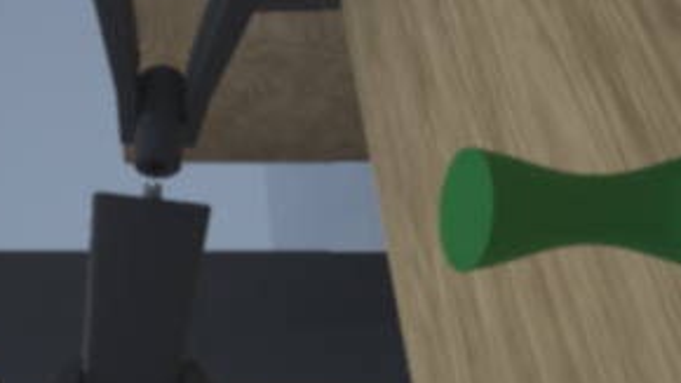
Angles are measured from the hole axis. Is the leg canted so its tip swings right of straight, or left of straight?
Right

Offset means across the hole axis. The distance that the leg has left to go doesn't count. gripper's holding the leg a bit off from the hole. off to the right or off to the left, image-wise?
to the left

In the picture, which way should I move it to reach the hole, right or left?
right
